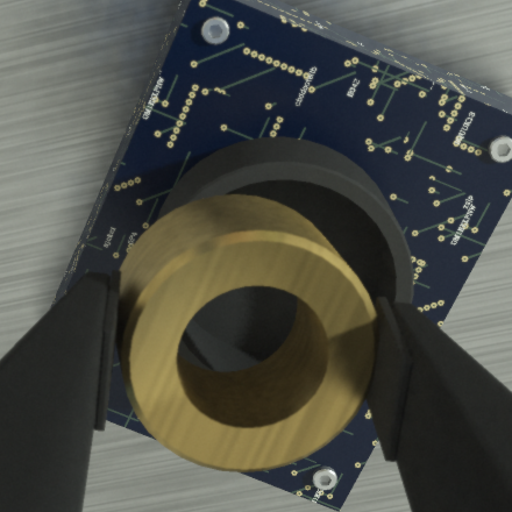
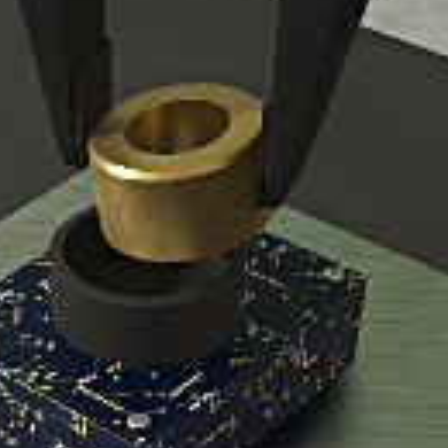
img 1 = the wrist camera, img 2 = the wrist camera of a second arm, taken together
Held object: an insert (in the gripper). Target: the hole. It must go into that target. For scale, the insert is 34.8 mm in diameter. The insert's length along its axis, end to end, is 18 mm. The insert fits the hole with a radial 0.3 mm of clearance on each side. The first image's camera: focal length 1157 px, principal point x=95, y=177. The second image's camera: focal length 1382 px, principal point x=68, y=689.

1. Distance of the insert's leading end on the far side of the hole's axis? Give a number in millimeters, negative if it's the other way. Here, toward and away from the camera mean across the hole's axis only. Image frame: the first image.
-2

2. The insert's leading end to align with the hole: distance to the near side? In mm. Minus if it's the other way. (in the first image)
-2

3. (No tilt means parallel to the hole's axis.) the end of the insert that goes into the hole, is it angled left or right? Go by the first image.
left

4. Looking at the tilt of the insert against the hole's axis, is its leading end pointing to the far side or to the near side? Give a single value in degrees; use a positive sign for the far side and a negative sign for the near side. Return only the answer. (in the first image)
0.9

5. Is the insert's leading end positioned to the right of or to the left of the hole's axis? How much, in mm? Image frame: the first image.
8 mm left

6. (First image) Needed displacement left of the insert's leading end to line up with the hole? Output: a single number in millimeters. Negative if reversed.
-8
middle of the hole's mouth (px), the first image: x=280, y=288
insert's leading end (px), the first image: x=228, y=307
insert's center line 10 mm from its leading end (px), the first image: x=241, y=334
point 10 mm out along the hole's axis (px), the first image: x=286, y=314
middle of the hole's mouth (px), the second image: x=147, y=247
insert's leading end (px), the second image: x=187, y=211
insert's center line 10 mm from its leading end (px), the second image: x=181, y=165
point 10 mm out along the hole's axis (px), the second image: x=148, y=203
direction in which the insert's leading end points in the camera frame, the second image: [0.17, 0.64, 0.75]
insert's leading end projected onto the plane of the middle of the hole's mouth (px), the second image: x=185, y=257
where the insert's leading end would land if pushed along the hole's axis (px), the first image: x=226, y=281

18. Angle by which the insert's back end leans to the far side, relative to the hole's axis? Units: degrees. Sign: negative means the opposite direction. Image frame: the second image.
0.1

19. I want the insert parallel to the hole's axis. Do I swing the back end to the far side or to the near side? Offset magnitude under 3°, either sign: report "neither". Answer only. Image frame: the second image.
neither
